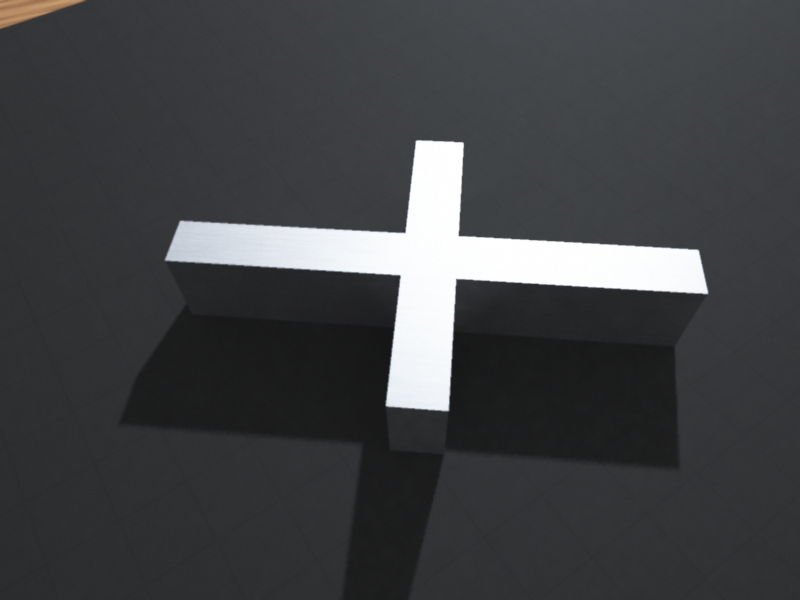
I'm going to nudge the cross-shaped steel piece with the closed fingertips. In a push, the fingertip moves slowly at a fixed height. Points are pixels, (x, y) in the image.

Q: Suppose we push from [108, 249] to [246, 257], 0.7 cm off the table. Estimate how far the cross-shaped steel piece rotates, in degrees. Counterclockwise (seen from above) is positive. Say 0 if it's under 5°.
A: 0
